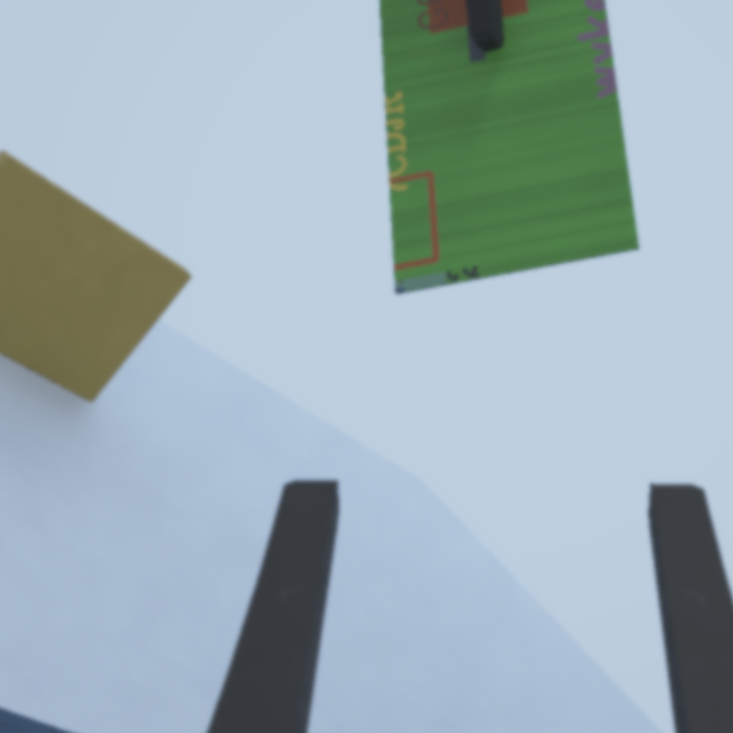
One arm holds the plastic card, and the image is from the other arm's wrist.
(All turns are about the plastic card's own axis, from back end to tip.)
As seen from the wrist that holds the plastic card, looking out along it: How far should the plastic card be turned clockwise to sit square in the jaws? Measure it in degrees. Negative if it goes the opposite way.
+13.4
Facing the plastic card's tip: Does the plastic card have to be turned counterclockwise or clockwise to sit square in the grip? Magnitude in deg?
counterclockwise, 13.4°
